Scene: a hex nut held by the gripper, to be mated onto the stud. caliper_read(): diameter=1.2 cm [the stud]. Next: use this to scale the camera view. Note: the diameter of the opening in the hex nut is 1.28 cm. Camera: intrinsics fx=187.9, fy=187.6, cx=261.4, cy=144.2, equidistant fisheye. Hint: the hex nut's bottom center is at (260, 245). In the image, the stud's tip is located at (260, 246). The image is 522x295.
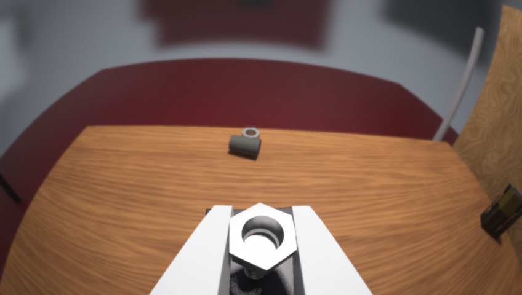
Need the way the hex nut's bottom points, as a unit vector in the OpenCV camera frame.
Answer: [-0.08, 0.77, 0.63]
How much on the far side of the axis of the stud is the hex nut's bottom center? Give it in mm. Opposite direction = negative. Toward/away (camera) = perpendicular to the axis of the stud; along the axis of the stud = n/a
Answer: 0
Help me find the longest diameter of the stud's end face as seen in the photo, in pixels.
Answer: 34 px
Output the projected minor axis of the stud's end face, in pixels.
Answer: 30 px
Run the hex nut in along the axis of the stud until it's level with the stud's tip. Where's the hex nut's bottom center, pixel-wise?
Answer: (260, 246)
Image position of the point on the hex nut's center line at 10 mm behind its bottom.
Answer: (262, 234)
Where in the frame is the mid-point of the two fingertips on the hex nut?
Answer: (262, 210)
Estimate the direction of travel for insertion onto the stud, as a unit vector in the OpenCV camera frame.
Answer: [-0.08, 0.77, 0.63]
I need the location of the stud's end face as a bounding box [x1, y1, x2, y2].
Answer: [243, 231, 277, 261]
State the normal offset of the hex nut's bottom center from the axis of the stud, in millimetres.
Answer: 0 mm
